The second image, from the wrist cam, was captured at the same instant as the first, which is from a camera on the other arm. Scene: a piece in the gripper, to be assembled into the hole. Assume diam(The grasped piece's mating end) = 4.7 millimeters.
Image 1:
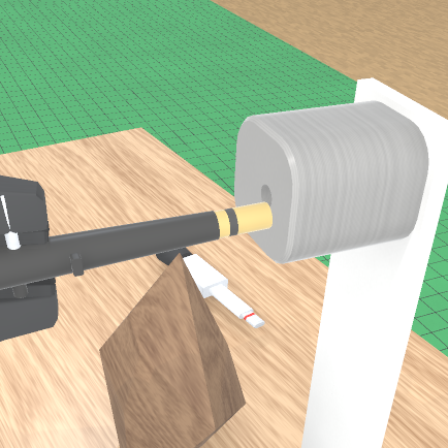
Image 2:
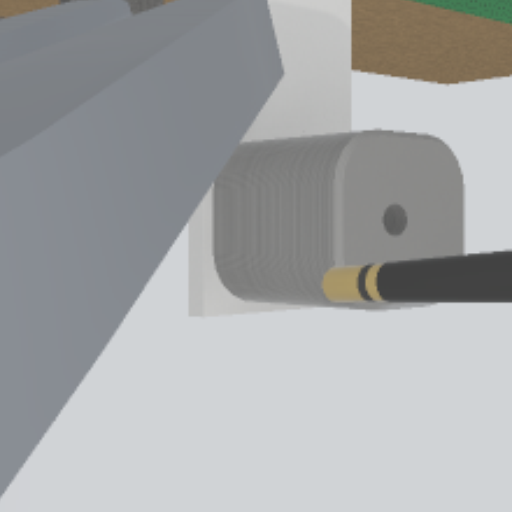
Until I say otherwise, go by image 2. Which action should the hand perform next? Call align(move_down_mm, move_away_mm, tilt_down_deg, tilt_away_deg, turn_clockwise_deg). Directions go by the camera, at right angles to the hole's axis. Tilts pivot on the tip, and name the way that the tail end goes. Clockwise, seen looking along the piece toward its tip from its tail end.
align(-9.4, 21.1, 4, -4, 0)
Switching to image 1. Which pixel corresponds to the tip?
(267, 214)
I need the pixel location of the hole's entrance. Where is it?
(266, 196)
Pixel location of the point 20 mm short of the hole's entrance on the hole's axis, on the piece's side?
(177, 211)
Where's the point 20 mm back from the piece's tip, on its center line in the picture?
(157, 236)
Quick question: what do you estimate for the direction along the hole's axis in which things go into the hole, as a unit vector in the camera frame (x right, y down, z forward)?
[0.92, -0.20, 0.34]
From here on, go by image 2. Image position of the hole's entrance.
(395, 220)
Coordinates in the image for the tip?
(335, 284)
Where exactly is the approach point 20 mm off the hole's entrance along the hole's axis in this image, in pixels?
(492, 218)
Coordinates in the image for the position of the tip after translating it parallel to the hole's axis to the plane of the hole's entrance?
(283, 281)
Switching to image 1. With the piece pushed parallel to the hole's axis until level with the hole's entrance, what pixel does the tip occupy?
(321, 205)
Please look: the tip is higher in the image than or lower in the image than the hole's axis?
Lower
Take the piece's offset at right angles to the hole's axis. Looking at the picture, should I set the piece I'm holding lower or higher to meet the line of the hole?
higher
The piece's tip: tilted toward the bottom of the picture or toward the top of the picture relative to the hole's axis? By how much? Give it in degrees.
1 degree up
